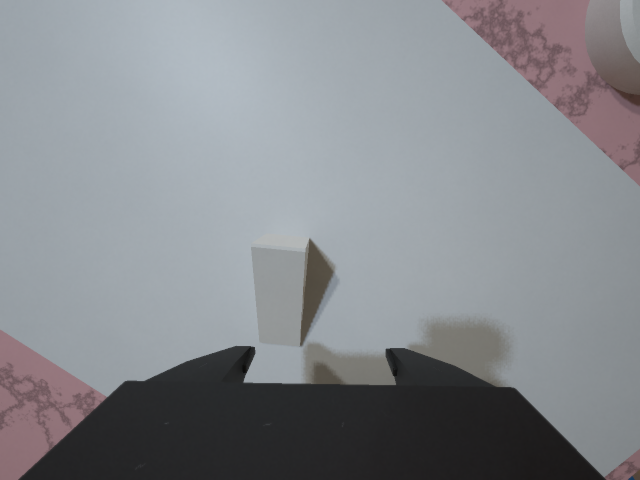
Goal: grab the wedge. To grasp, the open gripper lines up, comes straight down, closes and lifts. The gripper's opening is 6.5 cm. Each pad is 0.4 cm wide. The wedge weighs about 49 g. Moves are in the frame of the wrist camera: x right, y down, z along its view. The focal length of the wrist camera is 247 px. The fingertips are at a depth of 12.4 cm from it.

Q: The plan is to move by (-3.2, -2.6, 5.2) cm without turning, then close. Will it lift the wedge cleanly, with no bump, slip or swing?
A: Yes
